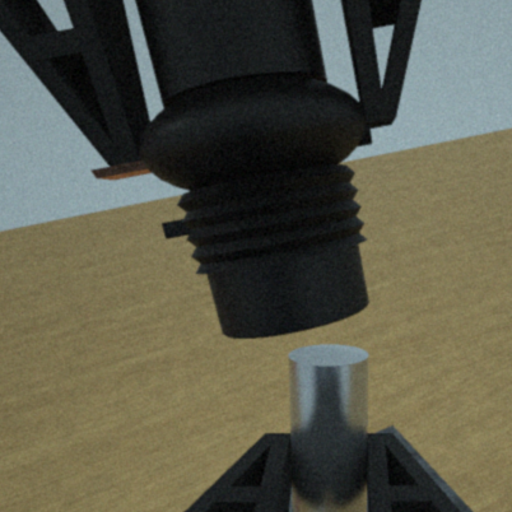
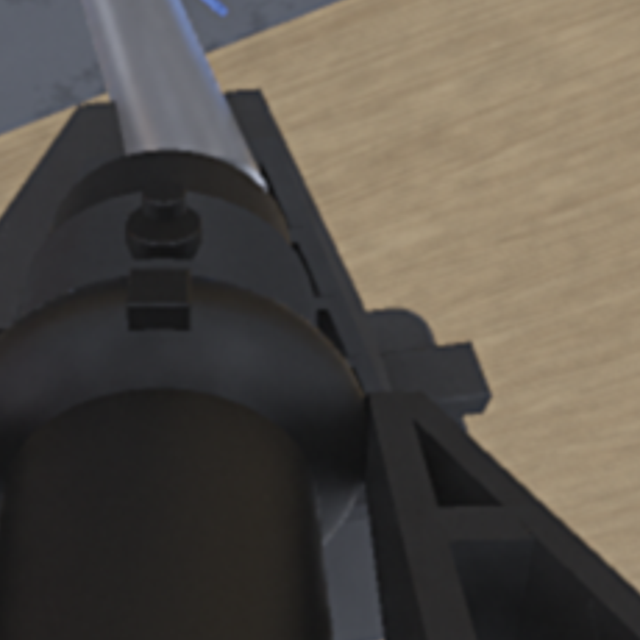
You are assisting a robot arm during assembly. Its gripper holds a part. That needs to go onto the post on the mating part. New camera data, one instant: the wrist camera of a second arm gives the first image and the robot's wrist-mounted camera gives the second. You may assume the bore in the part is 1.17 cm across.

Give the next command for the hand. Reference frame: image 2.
Swing the part's rear end 11° to the right and 3° further from the camera, pivoting on its leading end. Move the part 4.0 mm to the right and 1.0 mm further from the camera. Then guide it straight on.
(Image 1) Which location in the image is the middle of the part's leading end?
[296, 317]
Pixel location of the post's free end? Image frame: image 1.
[328, 354]
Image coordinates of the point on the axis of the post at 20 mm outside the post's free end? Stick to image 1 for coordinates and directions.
[327, 201]
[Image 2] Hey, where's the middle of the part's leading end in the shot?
[169, 250]
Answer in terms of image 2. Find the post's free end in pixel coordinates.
[207, 210]
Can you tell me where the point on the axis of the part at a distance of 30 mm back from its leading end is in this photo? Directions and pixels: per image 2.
[159, 538]
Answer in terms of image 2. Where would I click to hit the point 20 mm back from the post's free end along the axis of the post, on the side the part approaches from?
[263, 361]
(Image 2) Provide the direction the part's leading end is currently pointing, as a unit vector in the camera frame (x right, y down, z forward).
[-0.03, -0.53, 0.84]
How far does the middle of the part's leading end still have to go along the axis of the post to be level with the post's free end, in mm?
5.1 mm
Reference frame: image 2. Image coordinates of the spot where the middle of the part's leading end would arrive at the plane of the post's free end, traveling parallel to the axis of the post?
[159, 216]
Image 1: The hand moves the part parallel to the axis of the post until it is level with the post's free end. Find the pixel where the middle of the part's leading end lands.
[297, 354]
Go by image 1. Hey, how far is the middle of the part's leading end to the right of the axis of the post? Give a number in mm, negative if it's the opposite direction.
-4.2
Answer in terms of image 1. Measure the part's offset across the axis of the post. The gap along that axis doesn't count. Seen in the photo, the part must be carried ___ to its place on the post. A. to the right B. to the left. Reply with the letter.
A
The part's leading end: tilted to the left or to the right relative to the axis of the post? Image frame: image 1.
right
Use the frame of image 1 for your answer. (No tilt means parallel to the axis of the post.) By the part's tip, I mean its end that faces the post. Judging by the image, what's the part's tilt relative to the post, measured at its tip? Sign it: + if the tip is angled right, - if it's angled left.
11°
